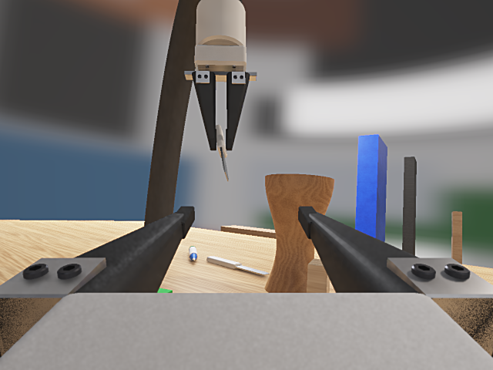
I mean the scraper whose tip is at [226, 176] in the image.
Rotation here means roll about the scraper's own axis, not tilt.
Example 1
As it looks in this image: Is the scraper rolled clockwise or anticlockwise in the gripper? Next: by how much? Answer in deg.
Anticlockwise, 15.1 degrees
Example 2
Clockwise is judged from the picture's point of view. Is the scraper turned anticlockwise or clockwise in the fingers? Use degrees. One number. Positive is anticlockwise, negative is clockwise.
15.1
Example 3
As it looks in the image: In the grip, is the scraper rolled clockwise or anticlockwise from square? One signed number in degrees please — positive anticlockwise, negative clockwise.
15.1
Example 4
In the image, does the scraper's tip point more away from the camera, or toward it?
Toward
